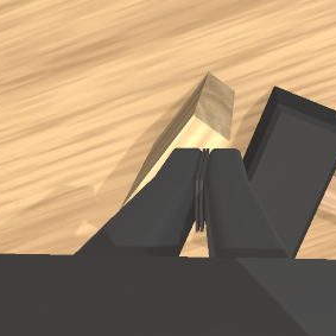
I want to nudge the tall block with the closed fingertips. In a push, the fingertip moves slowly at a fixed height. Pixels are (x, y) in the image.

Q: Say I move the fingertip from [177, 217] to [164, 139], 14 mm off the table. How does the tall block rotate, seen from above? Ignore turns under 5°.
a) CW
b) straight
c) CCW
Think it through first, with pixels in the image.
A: In the image, it goes mostly up.
The center of mass is at [185, 143]. Projected to the push's height, it's at [191, 125].
The push's line passes left of the center of mass.
Pushing up, left of the center of mass, turns it clockwise.
Answer: a
